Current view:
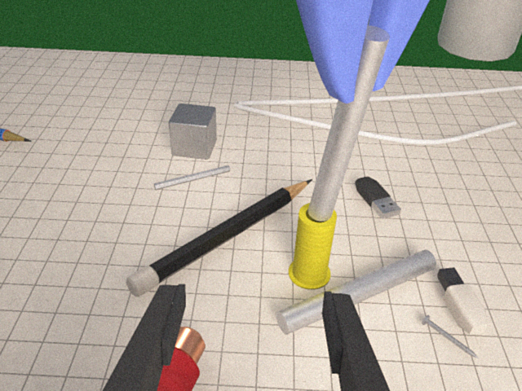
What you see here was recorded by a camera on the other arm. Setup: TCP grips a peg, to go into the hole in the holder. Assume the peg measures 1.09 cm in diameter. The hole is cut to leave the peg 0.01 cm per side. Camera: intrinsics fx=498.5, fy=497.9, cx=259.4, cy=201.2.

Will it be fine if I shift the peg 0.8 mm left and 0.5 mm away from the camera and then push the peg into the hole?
No. Swing the peg's top 6° left and 5° away from the camera, pivoting on its leading end. Then make that move, and push it straight in.
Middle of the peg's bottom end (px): (319, 212)
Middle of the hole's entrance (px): (317, 214)
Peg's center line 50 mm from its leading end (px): (346, 122)
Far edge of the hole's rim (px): (319, 206)
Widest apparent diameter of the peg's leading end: 24 px
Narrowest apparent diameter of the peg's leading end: 17 px
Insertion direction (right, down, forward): [-0.03, 0.77, 0.64]
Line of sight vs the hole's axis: 49°
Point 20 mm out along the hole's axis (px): (322, 179)
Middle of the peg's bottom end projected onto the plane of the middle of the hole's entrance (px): (319, 215)
